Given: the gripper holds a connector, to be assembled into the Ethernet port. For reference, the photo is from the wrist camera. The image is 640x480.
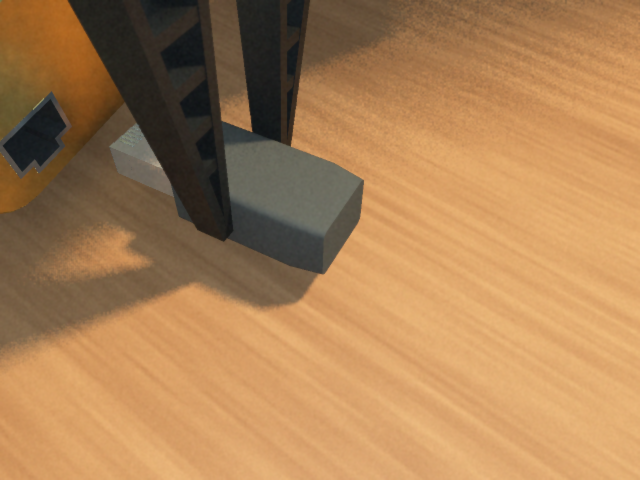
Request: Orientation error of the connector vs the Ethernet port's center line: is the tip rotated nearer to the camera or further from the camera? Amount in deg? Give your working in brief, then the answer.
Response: Tip at (133, 141)
30 mm back along its center line: (269, 196)
If it were straight, that would be at (269, 196)
The difference has a component of 0.0 px nearer to the camera
At about 2.22 px/mm, that's 0.0 / 2.22 = 0.0 mm
Its rear end leans asin(0.0 / 30) = 0° that way
Answer: 0 degrees

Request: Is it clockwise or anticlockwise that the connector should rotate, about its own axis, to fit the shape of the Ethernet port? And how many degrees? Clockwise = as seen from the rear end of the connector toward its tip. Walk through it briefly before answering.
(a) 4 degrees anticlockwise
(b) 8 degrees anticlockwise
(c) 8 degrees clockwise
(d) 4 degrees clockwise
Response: Across its tip, its midline runs from (112, 159) to (152, 123)
Matched to the Ethernet port, that would run from (114, 162) to (151, 120)
So it's rolled about 8° clockwise
Answer: b

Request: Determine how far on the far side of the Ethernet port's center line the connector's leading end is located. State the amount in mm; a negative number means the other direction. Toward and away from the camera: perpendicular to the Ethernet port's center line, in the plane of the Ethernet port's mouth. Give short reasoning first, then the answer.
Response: Tip at (133, 141), Ethernet port at (36, 135)
Gap along the axis ≈ 11.5 mm
Pushed straight in, it lands at (86, 122)
Its miss has a component of 41.1 px further from the camera
Scale that way ≈ 3.93 px/mm
Offset = 41.1 / 3.93 = 10.5 mm
Answer: 10.5

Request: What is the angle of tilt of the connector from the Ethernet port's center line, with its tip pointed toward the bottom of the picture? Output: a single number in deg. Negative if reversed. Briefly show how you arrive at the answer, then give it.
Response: Tip at (133, 141)
30 mm back along its center line: (269, 196)
If it were straight, that would be at (269, 196)
The difference has a component of 0.0 px toward the top of the picture
At about 5.73 px/mm, that's 0.0 / 5.73 = 0.0 mm
Its rear end leans asin(0.0 / 30) = 0° that way
Answer: 0
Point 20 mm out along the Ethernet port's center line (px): (124, 173)
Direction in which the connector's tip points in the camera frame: [-0.88, -0.37, 0.29]
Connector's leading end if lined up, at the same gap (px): (85, 156)
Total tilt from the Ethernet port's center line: 0 degrees
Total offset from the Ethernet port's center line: 12.0 mm
